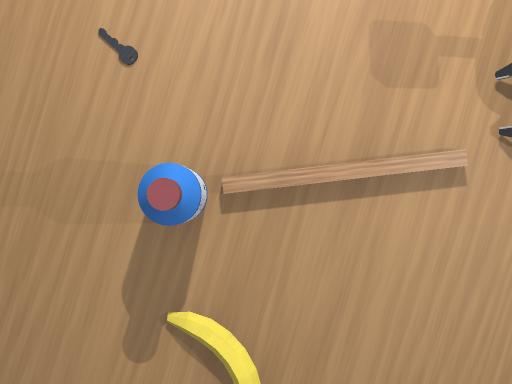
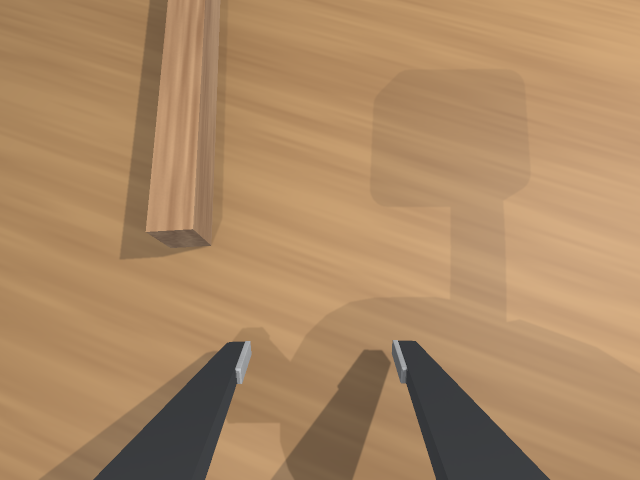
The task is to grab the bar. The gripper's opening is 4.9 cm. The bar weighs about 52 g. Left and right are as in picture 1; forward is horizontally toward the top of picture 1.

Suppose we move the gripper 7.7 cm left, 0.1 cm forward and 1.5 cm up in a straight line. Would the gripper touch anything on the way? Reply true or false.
false
